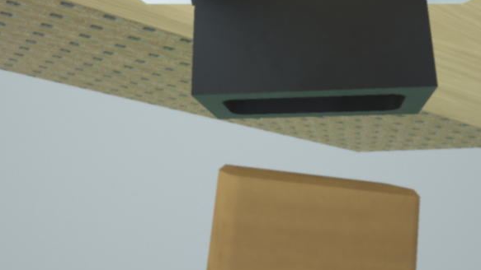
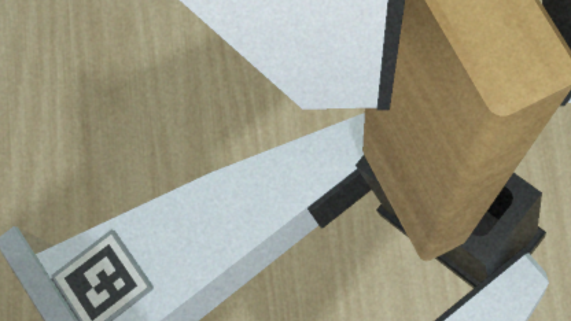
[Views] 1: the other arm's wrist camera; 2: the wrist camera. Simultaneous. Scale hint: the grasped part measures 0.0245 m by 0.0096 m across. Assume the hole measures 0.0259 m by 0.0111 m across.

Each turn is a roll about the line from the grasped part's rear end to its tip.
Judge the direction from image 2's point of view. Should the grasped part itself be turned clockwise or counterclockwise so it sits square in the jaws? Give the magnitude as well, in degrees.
clockwise, 25°
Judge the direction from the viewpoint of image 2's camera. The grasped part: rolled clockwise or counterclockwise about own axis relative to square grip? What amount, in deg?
counterclockwise, 25°
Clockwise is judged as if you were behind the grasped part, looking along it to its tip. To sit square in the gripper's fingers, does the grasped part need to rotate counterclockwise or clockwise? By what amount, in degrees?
clockwise, 25°
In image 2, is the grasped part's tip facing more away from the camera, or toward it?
away
